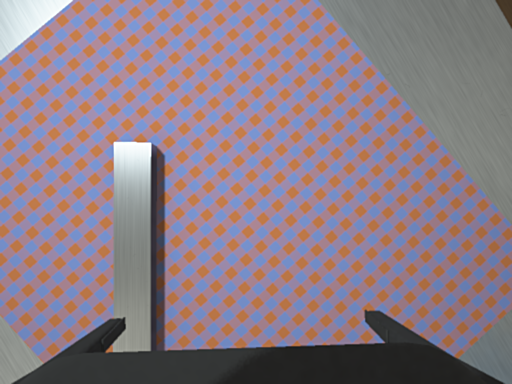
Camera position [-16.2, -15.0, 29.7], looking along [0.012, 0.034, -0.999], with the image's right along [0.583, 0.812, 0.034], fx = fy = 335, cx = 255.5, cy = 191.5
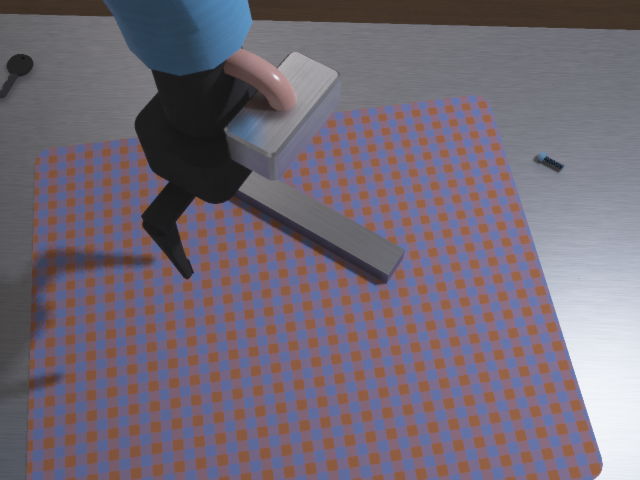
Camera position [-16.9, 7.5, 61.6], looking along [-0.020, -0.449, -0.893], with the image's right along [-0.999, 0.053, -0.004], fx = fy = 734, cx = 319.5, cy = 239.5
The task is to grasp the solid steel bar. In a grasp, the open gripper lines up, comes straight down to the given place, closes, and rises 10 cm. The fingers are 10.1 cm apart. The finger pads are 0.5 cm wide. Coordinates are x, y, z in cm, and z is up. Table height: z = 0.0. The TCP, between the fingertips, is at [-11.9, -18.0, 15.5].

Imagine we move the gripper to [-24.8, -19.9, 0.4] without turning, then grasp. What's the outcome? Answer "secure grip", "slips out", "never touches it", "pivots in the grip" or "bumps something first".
pivots in the grip
